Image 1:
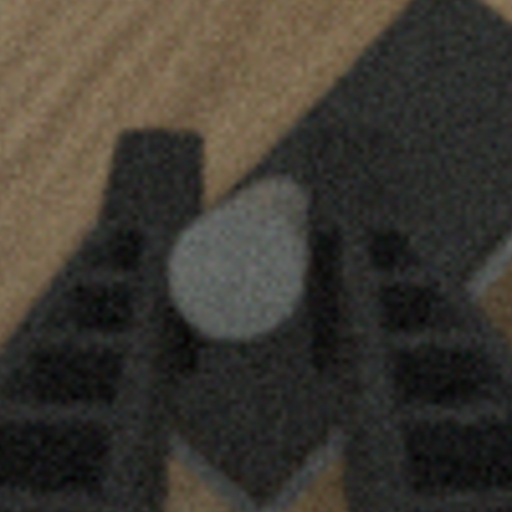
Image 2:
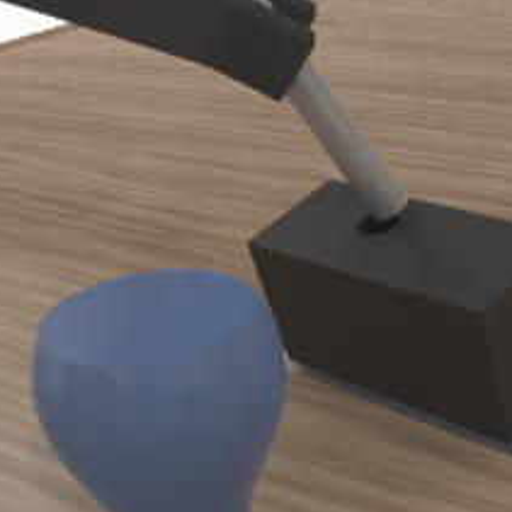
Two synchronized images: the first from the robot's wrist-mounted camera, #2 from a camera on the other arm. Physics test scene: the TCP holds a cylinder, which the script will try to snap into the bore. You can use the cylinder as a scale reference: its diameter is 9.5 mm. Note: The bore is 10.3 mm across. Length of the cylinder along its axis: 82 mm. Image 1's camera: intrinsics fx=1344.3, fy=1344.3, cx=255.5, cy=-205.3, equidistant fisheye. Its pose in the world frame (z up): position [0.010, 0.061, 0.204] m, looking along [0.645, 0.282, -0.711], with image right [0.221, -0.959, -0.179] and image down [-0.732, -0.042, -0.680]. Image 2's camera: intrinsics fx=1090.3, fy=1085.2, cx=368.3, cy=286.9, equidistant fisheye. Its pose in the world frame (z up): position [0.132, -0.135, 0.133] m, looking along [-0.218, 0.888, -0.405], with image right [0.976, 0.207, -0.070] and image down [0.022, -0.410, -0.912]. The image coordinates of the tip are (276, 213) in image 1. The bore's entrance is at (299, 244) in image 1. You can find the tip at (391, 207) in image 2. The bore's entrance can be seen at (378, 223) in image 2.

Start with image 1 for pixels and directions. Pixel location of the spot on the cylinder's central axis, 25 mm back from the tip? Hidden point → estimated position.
(268, 225)
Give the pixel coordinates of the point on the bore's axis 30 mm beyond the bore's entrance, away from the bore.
(307, 175)
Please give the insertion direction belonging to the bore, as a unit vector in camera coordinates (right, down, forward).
[0.00, 0.56, 0.83]
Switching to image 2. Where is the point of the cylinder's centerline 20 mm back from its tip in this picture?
(345, 143)
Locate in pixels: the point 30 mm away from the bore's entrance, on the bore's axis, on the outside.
(347, 112)
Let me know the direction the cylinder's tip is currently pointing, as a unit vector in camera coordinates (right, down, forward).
[0.54, 0.71, 0.44]
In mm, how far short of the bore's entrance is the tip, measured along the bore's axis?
1.7 mm
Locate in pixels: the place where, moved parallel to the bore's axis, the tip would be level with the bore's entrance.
(393, 213)
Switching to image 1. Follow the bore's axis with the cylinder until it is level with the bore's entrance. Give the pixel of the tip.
(275, 217)
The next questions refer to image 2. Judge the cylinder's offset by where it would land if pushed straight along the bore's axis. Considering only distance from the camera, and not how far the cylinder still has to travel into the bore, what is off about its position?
It is too far from the camera
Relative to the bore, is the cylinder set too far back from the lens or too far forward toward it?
Too far back from the lens, 2.7 mm.
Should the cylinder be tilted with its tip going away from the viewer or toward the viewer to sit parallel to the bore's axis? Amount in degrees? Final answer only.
5 degrees away
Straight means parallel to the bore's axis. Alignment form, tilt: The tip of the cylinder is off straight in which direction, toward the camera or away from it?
The tip is off straight by 5° toward the camera.
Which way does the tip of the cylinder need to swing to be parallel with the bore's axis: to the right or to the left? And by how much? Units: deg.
19 degrees left
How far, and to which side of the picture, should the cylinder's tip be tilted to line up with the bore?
19° to the left
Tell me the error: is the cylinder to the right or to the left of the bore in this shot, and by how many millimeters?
To the right, 4.1 millimeters
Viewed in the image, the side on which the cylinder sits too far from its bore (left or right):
Right
